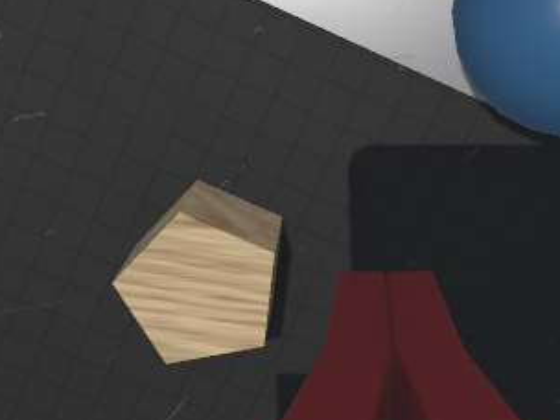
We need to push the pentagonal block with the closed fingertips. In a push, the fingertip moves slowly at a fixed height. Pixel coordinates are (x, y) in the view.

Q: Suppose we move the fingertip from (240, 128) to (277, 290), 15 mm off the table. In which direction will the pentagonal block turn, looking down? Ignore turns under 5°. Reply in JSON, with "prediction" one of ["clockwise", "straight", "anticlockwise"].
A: {"prediction": "clockwise"}

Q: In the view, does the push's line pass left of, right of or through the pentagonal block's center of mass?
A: Right of it

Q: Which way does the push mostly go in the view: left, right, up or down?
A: down
